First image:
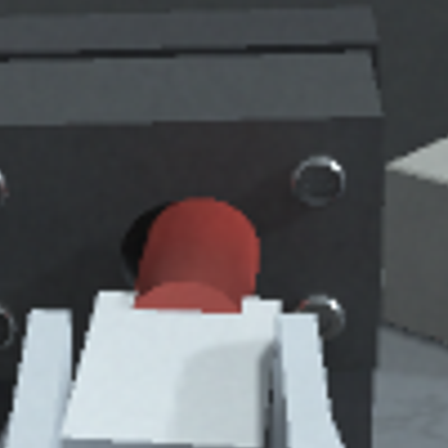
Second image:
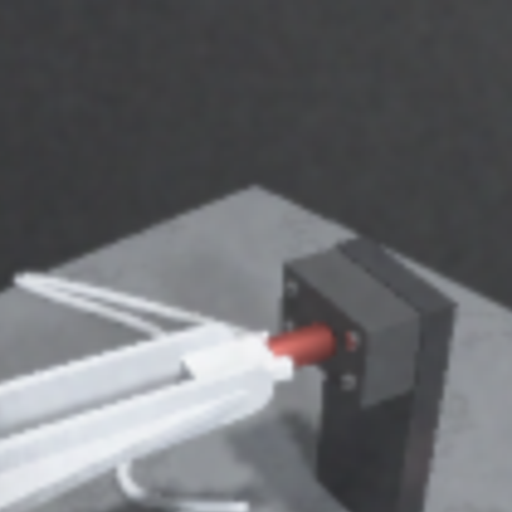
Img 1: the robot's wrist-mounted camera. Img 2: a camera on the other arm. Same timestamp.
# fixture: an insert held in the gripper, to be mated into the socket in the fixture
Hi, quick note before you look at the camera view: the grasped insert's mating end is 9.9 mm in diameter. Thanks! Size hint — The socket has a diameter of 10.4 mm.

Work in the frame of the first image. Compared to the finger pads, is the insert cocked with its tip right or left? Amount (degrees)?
5 degrees right

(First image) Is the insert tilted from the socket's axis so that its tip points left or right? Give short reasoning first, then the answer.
Tip at (202, 248)
30 mm back along its center line: (171, 412)
If it were straight, that would be at (204, 402)
The difference has a component of 33.0 px left
At about 13.18 px/mm, that's 33.0 / 13.18 = 2.5 mm
Its back end leans asin(2.5 / 30) = 5° that way, so its tip points right
Final answer: right

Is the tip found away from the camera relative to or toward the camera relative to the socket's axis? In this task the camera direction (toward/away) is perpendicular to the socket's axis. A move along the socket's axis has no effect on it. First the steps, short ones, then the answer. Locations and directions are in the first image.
The first image: tip at (202, 248), socket at (179, 256)
The second image: tip at (326, 340), socket at (326, 339)
Let g be the gap along the axis, d the offset away from the first image's camera, and s the offset to the right in the first image
s ≈ 2.1 mm
In the first image it looks -0.7 mm out along the axis: 0.39 g + 0.92 d - 0.01 s = -0.7
In the second image it looks 0.2 mm out along the axis: 0.87 g + 0.33 d - 0.37 s = 0.2
Solving: g = 1.7 mm, d = -1.4 mm
Final answer: toward
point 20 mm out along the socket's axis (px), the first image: (178, 354)
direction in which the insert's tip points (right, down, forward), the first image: [0.11, -0.50, 0.86]
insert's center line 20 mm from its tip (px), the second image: (258, 360)
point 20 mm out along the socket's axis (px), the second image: (262, 360)
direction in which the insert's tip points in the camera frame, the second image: [0.89, -0.29, 0.34]
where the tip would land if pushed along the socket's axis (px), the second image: (331, 338)
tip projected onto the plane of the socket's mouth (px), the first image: (202, 241)
